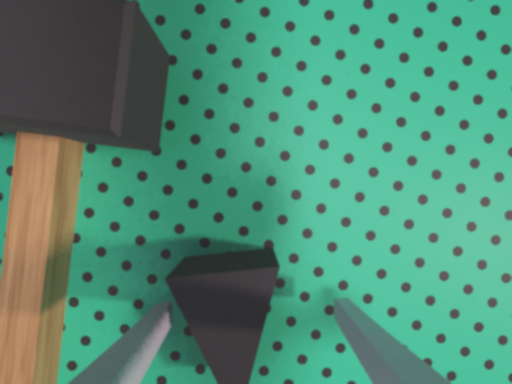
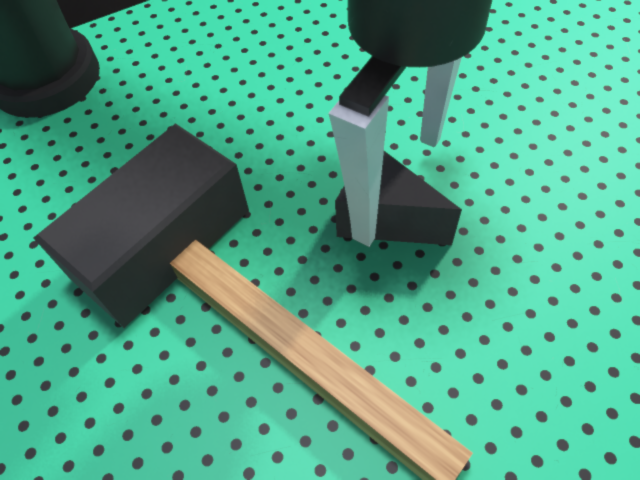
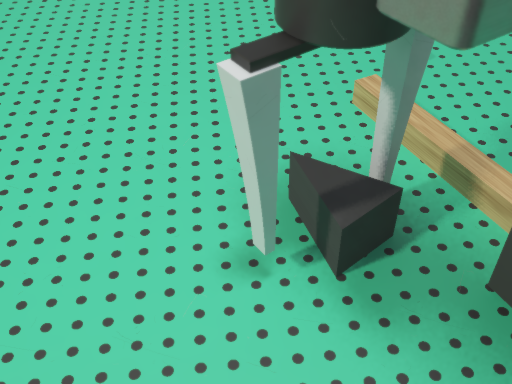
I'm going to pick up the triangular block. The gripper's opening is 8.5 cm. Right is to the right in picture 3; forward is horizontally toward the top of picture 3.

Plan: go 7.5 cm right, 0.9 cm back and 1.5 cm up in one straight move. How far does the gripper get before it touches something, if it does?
About 4.1 cm
